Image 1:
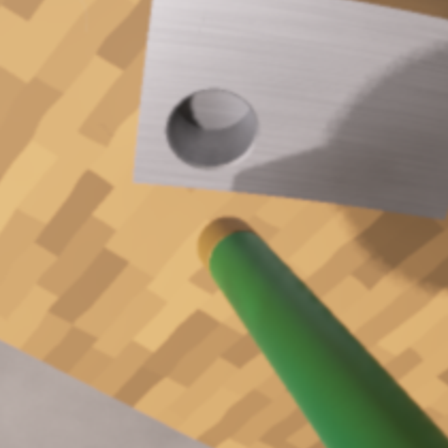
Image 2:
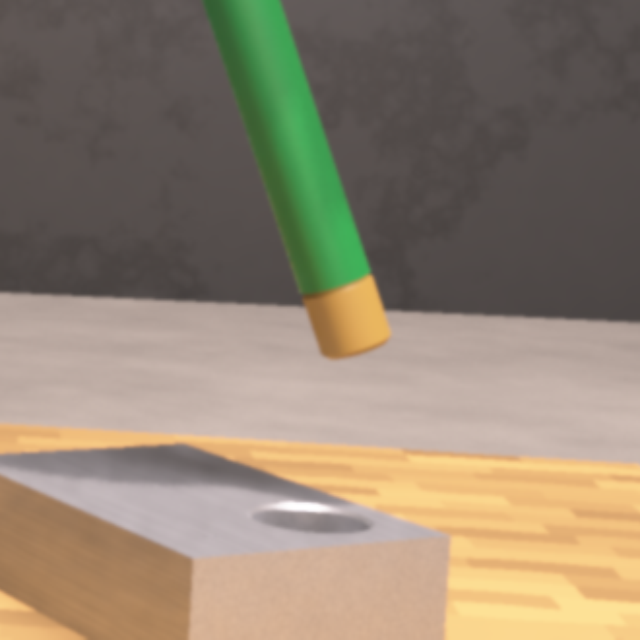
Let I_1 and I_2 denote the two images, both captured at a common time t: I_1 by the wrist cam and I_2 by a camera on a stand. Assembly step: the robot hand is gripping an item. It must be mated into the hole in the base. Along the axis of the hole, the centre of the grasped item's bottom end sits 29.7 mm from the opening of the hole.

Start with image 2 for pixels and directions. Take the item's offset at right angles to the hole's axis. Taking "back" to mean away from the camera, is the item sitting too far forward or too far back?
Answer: too far back
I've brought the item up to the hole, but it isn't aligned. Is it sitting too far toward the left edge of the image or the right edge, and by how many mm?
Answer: The right edge, 6.6 mm
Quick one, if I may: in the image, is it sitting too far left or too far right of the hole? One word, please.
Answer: right
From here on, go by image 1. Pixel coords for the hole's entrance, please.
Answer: (212, 130)
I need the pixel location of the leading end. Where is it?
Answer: (225, 243)
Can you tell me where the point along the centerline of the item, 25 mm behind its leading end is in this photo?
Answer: (255, 281)
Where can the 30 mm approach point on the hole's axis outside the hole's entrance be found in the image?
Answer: (211, 194)
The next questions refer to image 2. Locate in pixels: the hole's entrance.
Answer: (310, 518)
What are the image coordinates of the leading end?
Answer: (357, 349)
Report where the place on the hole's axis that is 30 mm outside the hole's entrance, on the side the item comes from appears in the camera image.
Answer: (320, 353)
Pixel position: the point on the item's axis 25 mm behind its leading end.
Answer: (314, 221)
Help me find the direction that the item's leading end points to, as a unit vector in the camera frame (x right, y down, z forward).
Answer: [0.32, 0.95, 0.03]
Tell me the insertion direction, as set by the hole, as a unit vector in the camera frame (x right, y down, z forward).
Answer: [-0.05, 1.00, 0.06]
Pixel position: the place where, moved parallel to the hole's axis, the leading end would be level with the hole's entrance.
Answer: (348, 507)
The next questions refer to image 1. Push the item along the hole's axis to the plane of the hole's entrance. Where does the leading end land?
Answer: (224, 176)
